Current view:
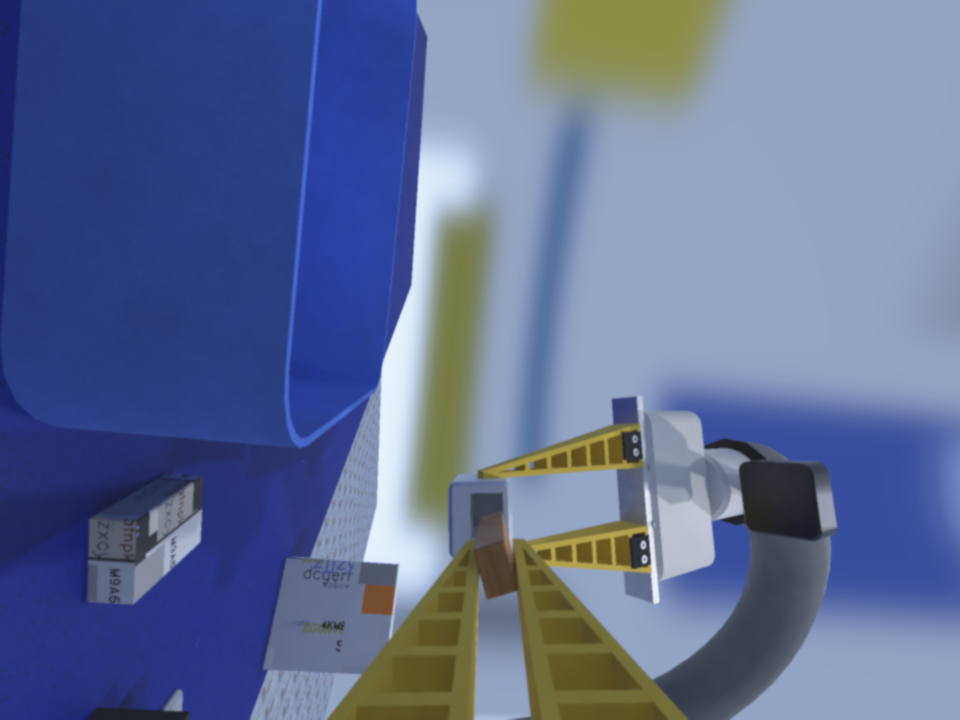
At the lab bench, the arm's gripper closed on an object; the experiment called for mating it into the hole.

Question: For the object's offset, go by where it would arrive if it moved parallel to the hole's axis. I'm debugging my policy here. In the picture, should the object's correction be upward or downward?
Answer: Upward
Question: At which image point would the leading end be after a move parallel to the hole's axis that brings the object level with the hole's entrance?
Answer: x=495, y=525
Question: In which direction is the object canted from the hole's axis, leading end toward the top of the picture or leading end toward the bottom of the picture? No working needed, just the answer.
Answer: down
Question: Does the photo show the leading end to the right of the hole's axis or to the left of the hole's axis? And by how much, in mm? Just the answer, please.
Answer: 4.0 mm right
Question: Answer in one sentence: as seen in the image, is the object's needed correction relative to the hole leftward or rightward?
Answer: Its needed correction is leftward.
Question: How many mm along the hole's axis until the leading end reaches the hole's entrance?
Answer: Unclear when looking along the axis: roughly 0 to 15 mm. A look from the side would settle it.
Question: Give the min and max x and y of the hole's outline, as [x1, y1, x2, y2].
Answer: [469, 492, 504, 538]
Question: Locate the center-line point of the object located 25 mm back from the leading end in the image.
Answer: x=495, y=540
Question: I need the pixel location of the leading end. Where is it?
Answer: x=495, y=530
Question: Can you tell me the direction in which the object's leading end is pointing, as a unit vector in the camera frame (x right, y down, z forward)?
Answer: [0.03, 0.21, 0.98]
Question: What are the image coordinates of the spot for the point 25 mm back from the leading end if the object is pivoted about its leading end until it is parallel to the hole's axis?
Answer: x=496, y=543
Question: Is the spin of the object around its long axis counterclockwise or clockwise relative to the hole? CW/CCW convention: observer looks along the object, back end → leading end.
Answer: counterclockwise
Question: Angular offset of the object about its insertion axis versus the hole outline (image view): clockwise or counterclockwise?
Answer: counterclockwise
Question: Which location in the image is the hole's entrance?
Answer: x=486, y=515
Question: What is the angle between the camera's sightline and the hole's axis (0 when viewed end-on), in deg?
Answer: 10
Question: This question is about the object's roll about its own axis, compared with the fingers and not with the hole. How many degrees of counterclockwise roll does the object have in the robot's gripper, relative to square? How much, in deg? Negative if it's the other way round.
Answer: 15
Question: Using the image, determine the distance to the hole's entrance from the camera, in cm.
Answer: 22.5 cm
